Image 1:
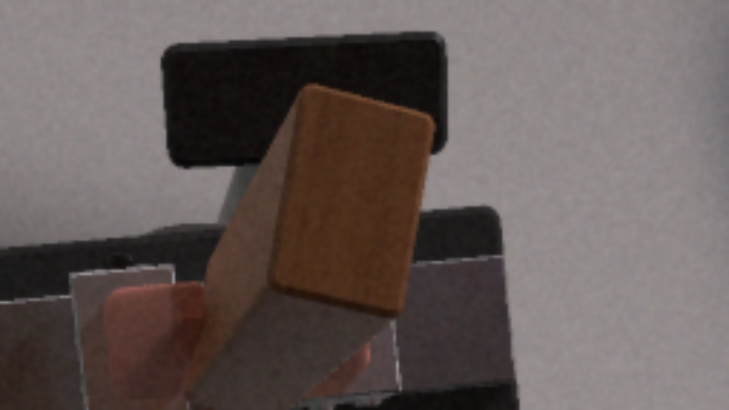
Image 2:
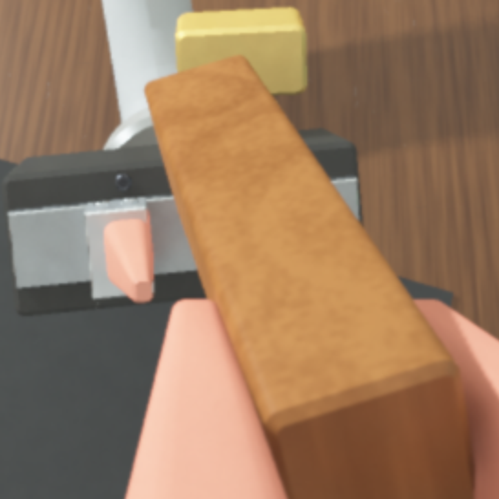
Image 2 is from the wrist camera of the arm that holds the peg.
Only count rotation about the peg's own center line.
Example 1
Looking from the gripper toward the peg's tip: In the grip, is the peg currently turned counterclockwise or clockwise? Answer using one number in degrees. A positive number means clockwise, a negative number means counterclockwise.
-17
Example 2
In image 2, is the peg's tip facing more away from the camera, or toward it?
Away
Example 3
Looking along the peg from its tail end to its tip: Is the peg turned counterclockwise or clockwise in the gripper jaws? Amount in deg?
17 degrees counterclockwise
